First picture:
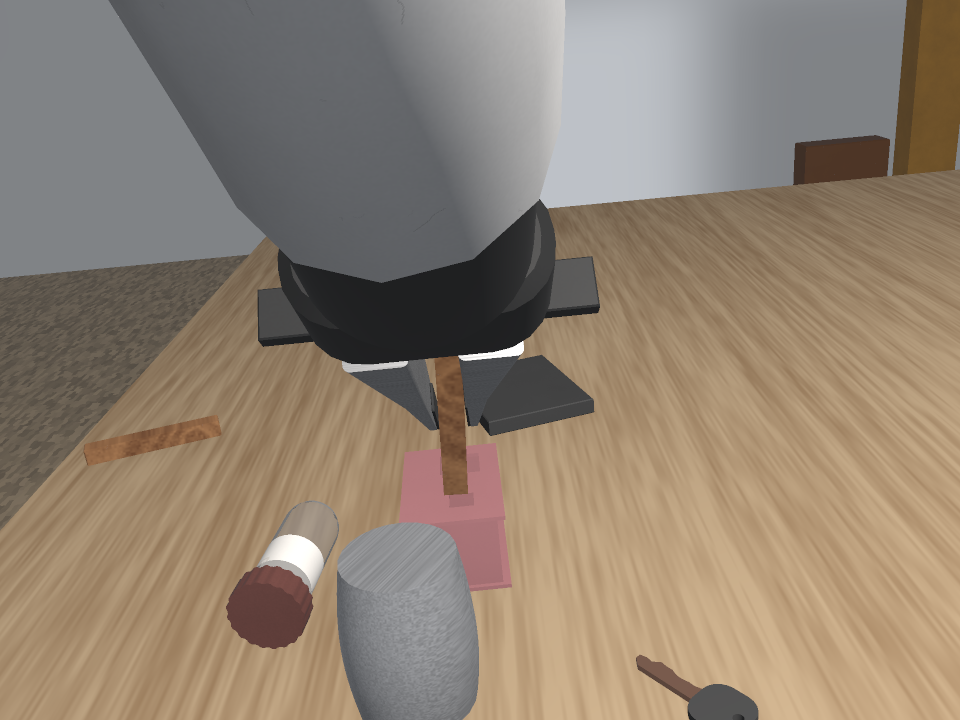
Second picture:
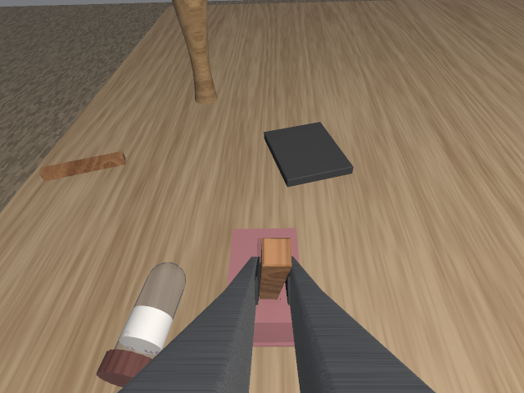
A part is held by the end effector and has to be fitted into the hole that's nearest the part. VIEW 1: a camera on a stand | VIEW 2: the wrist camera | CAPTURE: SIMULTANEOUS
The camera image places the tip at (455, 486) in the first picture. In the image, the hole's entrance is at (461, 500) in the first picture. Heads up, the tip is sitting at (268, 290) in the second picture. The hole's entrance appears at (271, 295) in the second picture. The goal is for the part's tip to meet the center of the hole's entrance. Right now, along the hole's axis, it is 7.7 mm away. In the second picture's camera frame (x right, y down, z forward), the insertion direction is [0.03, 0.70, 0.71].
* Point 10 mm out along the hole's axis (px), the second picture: (271, 286)
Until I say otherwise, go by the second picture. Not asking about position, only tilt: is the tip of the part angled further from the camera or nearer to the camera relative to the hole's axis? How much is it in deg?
Further, 19°
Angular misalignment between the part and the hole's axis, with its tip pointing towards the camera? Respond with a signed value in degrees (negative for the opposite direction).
-19
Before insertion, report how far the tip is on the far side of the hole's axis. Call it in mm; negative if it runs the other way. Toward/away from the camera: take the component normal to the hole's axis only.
-1
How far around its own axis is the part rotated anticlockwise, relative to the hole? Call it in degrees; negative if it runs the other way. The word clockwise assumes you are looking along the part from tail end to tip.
0
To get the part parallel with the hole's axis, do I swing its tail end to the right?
No
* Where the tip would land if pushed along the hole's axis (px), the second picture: (268, 296)
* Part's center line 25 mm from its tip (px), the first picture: (453, 446)
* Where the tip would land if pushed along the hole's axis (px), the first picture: (457, 501)
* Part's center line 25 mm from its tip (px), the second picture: (270, 281)
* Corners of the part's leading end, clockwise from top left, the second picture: (260, 282), (275, 282), (276, 298), (260, 298)
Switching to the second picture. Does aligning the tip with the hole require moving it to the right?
Yes
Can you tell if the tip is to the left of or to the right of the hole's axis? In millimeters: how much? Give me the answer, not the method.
Left, 2 mm
